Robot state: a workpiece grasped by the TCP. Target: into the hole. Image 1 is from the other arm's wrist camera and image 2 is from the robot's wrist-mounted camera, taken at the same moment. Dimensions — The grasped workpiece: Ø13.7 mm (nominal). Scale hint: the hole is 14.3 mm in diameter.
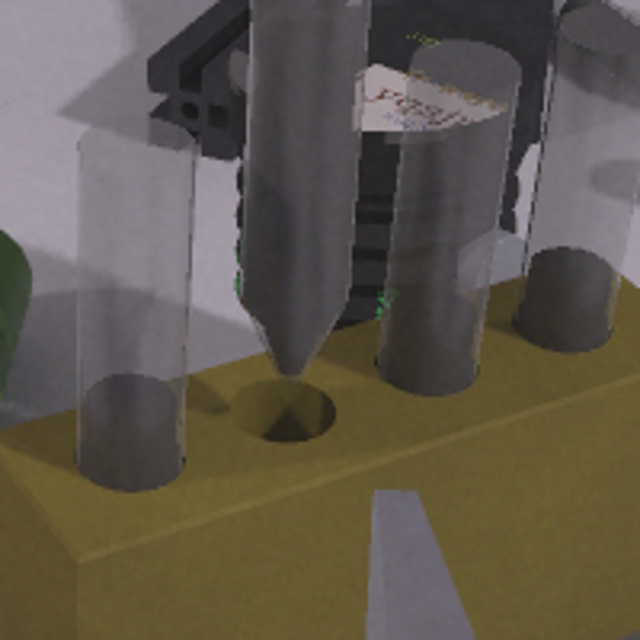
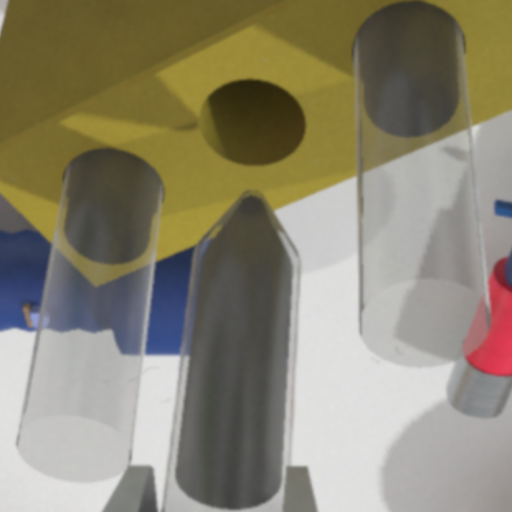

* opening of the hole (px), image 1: (283,410)
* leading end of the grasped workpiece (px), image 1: (289,375)
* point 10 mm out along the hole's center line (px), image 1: (288,348)
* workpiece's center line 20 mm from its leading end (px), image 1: (297,239)
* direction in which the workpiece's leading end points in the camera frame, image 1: [-0.03, 0.79, 0.61]
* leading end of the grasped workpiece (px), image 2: (252,200)
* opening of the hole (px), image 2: (252,124)
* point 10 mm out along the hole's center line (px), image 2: (249,175)
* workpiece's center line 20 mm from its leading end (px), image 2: (243,306)
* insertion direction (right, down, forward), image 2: [0.00, -0.83, 0.56]
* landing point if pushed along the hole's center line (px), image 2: (255,153)
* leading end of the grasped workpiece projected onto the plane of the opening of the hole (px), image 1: (285,432)
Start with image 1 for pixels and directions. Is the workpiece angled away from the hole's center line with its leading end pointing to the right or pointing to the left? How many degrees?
right, 1 degree
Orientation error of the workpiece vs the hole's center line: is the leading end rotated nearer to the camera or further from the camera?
nearer
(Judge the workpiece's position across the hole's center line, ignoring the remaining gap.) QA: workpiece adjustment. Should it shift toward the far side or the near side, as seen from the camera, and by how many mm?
Far side, 4.8 mm
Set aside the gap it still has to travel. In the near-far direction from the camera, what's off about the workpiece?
It's too near the camera.
